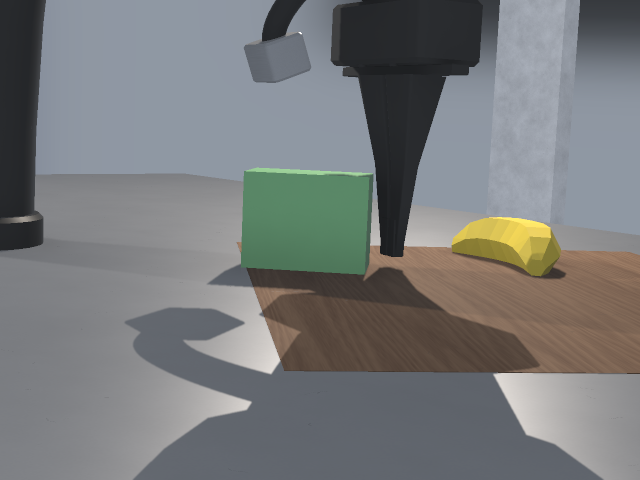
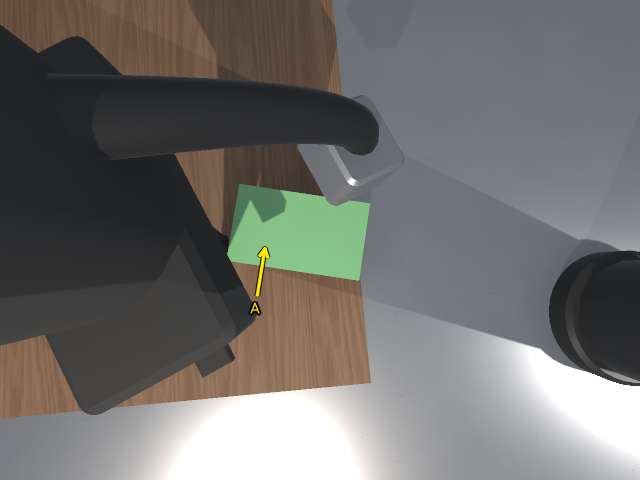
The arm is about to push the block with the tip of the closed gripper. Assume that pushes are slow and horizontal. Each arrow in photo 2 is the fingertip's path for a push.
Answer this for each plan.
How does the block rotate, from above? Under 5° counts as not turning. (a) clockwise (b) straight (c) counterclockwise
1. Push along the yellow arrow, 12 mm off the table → a
